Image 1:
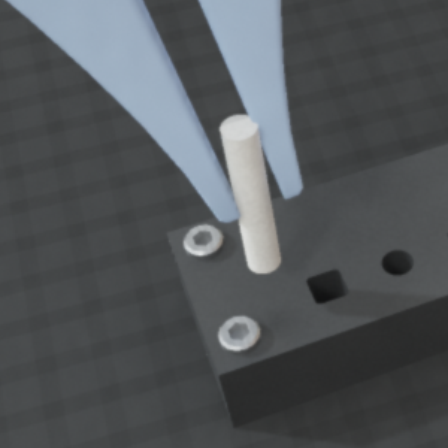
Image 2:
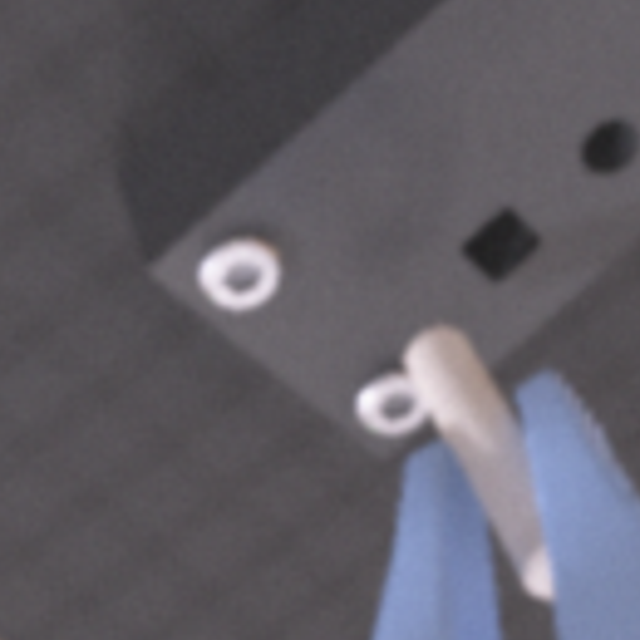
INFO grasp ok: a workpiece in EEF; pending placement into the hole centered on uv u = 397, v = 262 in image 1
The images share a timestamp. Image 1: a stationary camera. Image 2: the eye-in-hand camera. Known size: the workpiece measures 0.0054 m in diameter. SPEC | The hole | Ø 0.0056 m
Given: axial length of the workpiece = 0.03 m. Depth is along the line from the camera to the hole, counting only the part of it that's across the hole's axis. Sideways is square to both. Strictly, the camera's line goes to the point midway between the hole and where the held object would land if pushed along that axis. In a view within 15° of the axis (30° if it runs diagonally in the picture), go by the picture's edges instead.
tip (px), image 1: (264, 260)
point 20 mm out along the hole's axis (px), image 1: (393, 187)
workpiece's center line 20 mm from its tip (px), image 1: (248, 175)
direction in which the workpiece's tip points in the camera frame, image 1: [0.01, 0.66, 0.75]
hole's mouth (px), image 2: (610, 147)
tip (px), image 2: (437, 355)
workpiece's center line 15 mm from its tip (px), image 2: (493, 452)
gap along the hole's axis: 9.0 mm
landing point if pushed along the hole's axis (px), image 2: (406, 299)
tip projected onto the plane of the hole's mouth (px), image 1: (270, 292)
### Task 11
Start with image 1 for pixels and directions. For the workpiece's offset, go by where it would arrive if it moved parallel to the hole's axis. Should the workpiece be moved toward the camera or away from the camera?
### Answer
away from the camera
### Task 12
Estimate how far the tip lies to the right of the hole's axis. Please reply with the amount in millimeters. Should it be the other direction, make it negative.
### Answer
-22.3
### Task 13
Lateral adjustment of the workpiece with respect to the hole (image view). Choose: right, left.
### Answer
Right
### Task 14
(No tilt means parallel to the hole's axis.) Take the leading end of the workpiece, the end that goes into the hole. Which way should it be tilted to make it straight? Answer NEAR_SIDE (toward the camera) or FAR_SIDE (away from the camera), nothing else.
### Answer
FAR_SIDE
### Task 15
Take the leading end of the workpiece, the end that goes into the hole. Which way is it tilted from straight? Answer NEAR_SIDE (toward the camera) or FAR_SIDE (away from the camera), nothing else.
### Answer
NEAR_SIDE
